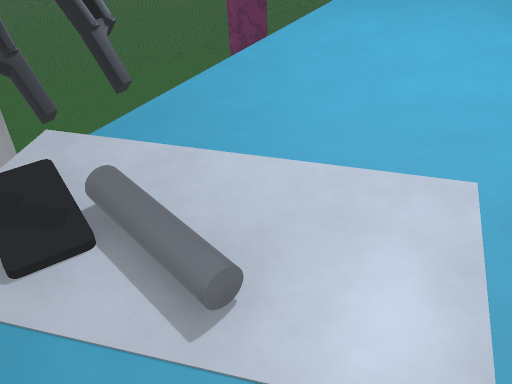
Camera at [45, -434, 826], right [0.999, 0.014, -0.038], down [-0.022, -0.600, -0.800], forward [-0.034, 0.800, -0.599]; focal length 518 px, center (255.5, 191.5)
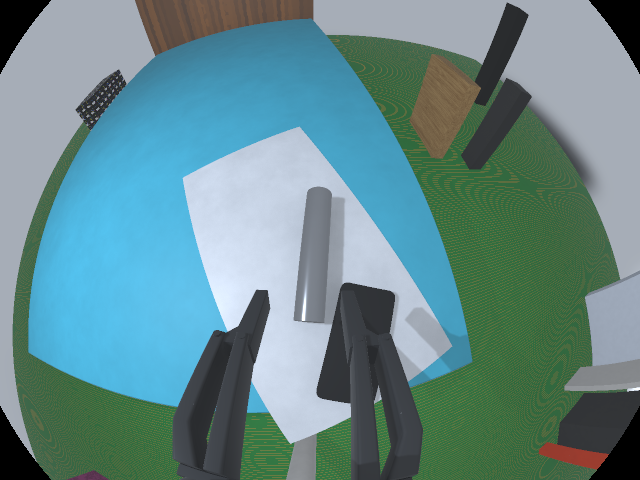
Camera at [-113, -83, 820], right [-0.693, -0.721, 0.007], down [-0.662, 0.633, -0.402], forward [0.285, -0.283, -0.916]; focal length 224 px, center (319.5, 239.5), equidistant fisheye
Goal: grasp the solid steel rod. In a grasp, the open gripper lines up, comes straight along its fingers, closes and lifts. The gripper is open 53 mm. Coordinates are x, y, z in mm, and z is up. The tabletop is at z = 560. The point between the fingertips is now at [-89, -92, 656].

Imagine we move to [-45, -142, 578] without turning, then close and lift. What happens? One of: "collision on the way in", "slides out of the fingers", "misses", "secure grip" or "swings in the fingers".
secure grip
